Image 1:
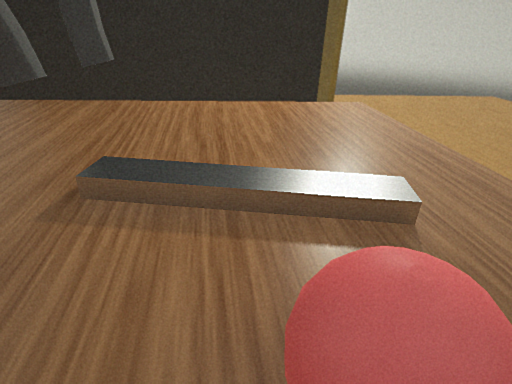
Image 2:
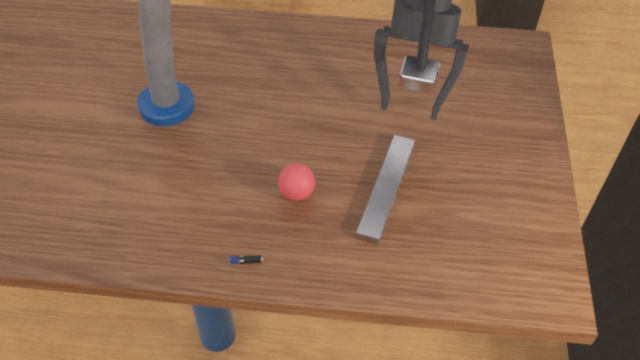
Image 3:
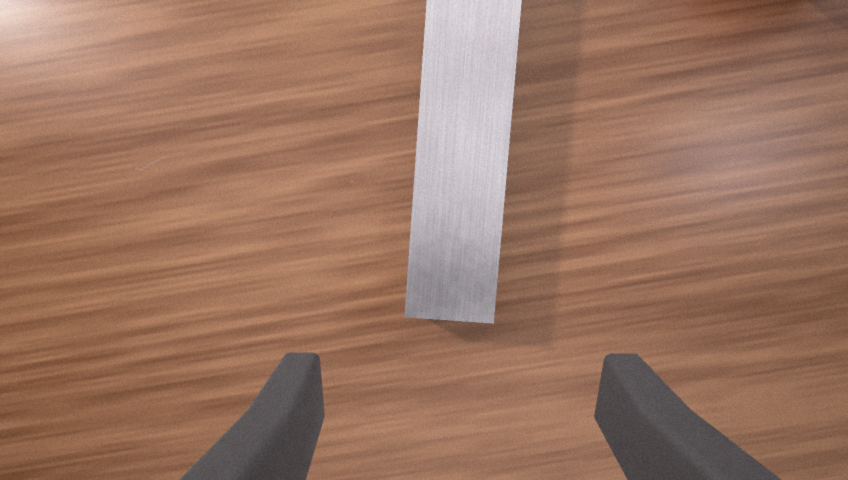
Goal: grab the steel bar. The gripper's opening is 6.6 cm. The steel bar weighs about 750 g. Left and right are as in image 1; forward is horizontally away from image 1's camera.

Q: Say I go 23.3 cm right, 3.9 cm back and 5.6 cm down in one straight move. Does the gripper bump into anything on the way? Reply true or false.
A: false
